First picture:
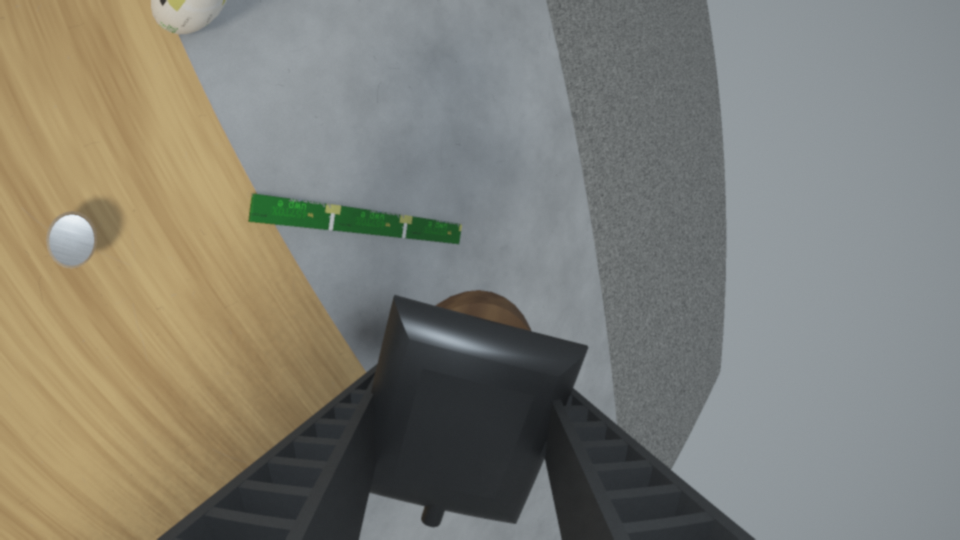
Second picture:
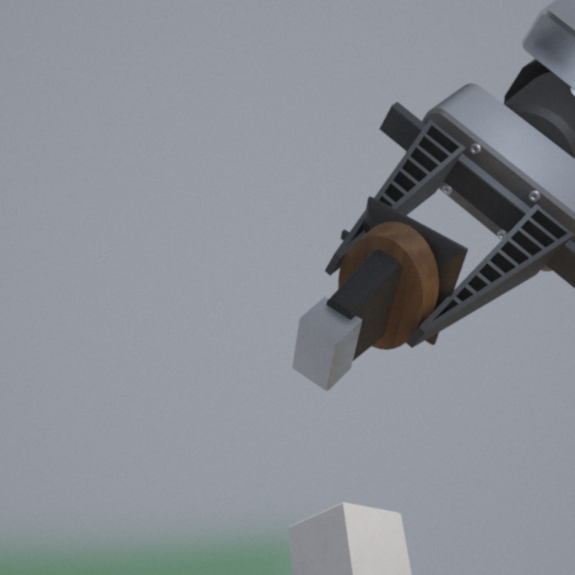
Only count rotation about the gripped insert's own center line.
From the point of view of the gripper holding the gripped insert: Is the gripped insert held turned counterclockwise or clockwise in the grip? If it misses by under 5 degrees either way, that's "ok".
clockwise

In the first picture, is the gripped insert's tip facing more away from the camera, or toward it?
away
